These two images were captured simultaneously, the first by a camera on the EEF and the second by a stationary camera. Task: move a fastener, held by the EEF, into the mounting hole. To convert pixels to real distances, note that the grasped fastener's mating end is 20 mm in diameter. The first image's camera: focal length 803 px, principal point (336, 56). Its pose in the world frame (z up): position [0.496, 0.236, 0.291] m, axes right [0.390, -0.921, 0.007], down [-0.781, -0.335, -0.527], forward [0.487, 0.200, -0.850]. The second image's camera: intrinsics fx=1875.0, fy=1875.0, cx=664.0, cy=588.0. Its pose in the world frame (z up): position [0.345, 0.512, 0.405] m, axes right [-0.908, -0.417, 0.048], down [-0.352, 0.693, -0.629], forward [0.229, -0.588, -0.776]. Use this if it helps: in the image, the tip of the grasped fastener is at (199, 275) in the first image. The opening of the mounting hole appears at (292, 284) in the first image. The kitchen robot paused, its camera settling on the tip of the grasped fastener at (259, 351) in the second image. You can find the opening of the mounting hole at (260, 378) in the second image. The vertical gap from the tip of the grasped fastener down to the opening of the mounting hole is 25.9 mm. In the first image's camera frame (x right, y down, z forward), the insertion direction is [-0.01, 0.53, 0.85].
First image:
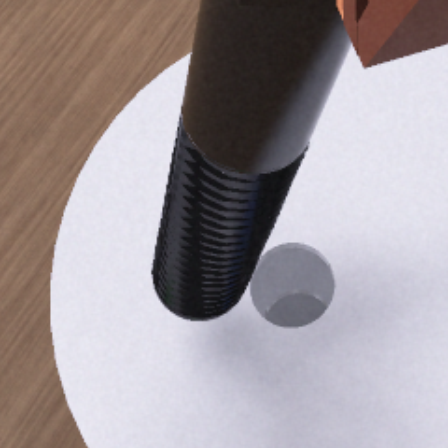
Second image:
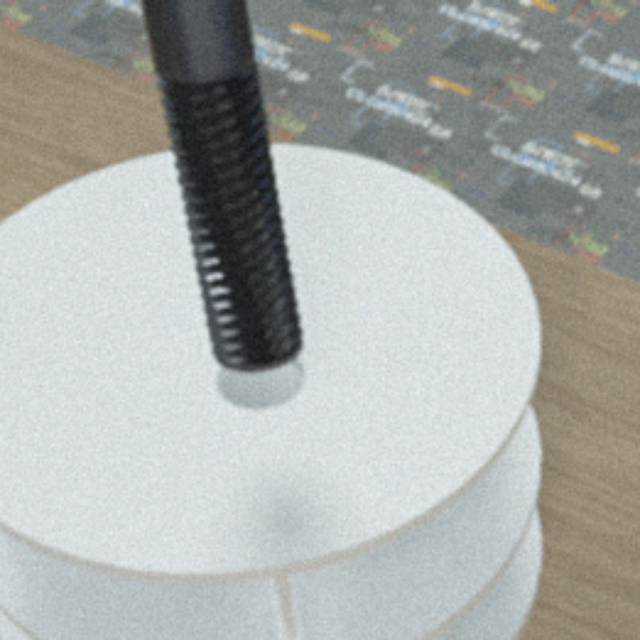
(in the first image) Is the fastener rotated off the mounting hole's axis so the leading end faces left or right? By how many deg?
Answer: 15 degrees left
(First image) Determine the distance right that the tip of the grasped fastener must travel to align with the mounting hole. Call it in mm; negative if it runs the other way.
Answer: 18.8
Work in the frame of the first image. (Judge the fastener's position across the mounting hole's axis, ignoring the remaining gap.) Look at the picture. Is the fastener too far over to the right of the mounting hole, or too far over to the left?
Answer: left
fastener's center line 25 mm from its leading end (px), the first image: (215, 225)
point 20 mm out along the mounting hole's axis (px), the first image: (288, 257)
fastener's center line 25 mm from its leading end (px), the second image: (239, 243)
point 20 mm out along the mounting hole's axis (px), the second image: (250, 312)
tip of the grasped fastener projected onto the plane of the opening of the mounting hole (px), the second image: (273, 436)
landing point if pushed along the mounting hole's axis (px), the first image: (215, 308)
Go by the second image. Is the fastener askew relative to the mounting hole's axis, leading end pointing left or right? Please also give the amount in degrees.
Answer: 1 degree right
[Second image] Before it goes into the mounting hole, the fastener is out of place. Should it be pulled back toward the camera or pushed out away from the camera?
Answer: Pushed out
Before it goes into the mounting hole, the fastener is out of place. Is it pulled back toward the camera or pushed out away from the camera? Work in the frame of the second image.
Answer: Pulled back
